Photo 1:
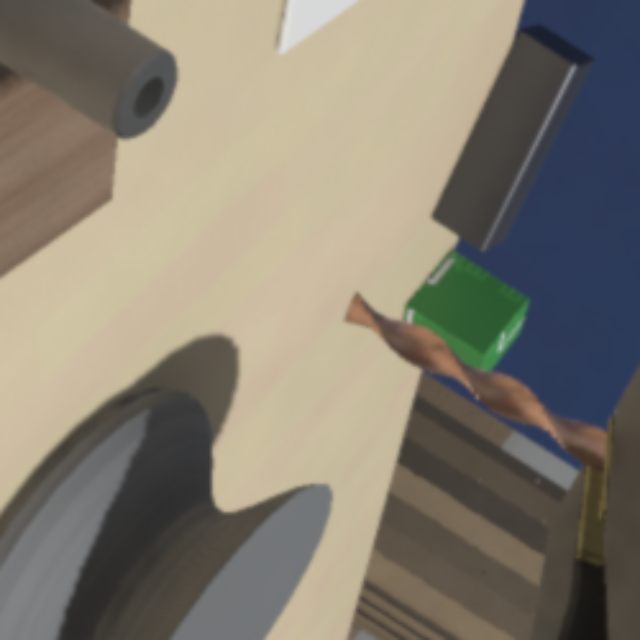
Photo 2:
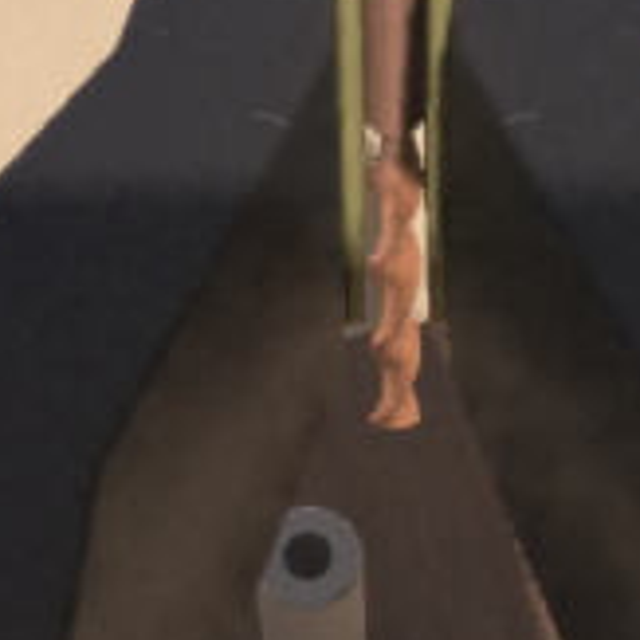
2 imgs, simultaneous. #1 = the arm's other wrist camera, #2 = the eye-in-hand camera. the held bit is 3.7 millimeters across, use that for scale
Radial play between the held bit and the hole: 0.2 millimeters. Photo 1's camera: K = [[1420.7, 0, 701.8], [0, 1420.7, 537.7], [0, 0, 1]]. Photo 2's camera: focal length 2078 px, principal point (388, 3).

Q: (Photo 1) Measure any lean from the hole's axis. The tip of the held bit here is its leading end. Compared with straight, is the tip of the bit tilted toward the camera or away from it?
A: The tip is tilted 5° toward the camera.
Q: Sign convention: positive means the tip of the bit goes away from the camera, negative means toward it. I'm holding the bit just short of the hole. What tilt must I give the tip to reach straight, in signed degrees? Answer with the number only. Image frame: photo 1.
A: 5
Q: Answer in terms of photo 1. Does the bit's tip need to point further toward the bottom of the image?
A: No
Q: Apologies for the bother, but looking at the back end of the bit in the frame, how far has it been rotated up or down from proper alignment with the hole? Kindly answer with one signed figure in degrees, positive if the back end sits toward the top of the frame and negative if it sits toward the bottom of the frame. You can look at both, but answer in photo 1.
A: +3°
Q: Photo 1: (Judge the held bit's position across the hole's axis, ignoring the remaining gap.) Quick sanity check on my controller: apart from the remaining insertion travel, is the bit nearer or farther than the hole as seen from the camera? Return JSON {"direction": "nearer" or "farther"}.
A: {"direction": "farther"}
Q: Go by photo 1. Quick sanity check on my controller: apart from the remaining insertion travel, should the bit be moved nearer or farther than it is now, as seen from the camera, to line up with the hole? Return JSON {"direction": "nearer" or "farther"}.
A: {"direction": "nearer"}
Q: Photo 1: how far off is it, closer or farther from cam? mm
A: farther, 3.6 mm
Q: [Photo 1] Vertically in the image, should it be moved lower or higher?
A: Higher
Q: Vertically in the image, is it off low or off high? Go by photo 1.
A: Low
